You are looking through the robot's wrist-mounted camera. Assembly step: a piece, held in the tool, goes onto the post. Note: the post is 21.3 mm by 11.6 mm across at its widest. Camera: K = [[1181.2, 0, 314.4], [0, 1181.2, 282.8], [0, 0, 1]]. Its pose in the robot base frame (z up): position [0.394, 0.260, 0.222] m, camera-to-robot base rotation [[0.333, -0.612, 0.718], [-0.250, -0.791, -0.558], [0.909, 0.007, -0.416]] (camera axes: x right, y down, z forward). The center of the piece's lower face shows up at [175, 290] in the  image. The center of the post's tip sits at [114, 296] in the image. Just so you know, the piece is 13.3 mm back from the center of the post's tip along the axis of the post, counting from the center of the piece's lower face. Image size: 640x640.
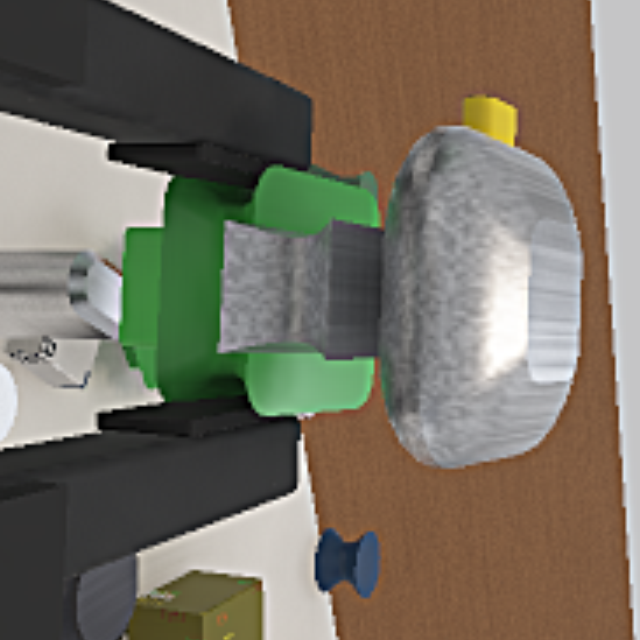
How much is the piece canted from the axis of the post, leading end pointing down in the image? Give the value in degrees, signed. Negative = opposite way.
-1
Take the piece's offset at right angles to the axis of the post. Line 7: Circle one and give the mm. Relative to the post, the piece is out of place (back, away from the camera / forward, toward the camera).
Forward, toward the camera, 2 mm
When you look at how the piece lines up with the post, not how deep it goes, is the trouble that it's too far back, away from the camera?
No
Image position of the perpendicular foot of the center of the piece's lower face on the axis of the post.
[182, 296]
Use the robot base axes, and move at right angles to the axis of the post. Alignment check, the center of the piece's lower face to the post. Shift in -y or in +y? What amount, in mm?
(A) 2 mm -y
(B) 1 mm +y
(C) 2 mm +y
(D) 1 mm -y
A
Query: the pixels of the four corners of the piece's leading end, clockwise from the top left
[123, 225], [227, 241], [222, 347], [117, 346]
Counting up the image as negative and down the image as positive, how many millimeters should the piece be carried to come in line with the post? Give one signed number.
+1 mm
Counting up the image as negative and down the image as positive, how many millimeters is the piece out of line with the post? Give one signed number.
-1 mm
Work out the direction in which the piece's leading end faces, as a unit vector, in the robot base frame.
[0.08, -0.05, -1.00]
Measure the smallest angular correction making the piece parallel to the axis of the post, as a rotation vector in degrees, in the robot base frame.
[3, 5, 0]
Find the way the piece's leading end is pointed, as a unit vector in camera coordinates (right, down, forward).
[-0.87, -0.02, 0.50]
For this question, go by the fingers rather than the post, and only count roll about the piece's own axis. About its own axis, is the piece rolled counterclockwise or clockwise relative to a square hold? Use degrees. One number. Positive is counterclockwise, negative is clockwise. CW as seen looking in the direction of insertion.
-1
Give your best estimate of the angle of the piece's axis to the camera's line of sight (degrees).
53°
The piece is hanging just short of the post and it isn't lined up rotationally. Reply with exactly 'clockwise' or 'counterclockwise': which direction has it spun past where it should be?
counterclockwise
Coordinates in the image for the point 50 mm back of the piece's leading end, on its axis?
[462, 299]
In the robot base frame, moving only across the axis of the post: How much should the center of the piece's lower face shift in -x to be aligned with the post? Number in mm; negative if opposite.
-1
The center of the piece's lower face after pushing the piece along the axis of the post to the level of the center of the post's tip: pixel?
[107, 289]
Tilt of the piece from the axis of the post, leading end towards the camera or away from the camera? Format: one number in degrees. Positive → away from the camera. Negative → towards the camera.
5
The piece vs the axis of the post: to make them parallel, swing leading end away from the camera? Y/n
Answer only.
no
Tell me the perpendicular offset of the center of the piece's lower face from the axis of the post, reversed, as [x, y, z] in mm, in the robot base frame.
[1.0, -2.1, 0.0]
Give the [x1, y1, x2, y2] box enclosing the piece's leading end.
[117, 225, 227, 347]
